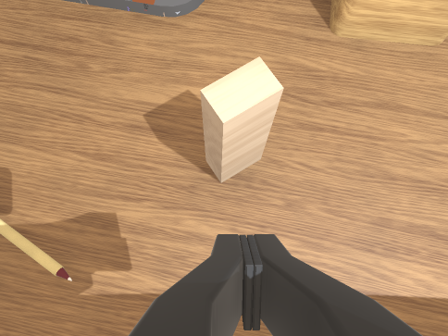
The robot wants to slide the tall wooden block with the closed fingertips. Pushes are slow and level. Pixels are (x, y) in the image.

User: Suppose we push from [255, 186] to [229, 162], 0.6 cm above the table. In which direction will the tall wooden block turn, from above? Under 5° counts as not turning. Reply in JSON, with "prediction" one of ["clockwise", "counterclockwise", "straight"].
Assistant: {"prediction": "clockwise"}
